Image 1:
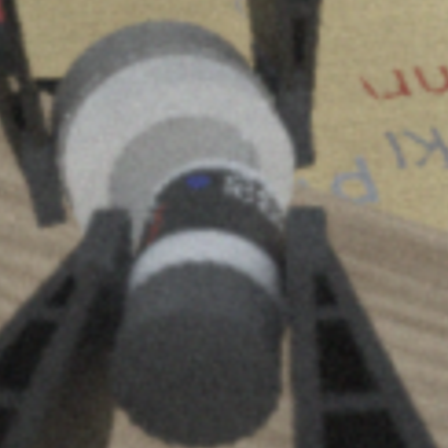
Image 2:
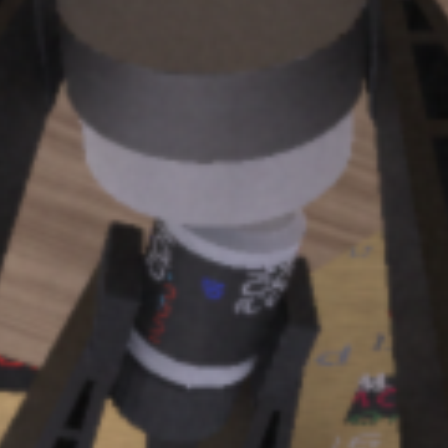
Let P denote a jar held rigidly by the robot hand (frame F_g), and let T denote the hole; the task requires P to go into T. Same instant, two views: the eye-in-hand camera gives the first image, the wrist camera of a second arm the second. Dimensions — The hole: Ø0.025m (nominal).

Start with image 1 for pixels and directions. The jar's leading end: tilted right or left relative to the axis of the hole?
right

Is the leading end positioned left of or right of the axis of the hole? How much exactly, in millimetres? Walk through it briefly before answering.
Leading end at [217, 217], hole at [186, 186]
Gap along the axis ≈ 10.7 mm
Pushed straight in, it lands at [201, 183]
Its miss has a component of 15.4 px right
Scale that way ≈ 6.34 px/mm
Offset = 15.4 / 6.34 = 2.4 mm
So: right, 2.4 mm

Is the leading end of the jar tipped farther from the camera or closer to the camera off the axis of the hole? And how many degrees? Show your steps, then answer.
Leading end at [217, 217]
30 mm back along its center line: [203, 323]
If it were straight, that would be at [276, 336]
The difference has a component of 34.2 px closer to the camera
At about 6.14 px/mm, that's 34.2 / 6.14 = 5.6 mm
Its back end leans asin(5.6 / 30) = 11° that way, so its leading end points farther from the camera
So: farther, 11 deg
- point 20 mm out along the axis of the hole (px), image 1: [216, 254]
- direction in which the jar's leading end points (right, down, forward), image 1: [0.00, -0.21, 0.98]
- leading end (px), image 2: [239, 197]
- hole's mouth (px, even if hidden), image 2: [218, 139]
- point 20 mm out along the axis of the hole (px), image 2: [223, 244]
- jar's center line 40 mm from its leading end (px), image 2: [173, 386]
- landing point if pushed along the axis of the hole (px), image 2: [236, 139]
